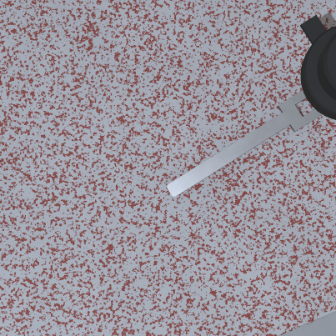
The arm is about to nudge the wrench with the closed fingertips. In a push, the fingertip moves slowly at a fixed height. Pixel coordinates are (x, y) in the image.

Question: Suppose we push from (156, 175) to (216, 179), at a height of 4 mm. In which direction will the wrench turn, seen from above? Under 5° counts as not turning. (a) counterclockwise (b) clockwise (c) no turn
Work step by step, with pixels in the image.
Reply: In the image, it goes mostly right.
The center of mass is at (248, 142).
The push's line passes below the center of mass.
Pushing right, below the center of mass, turns it counterclockwise.
Answer: a
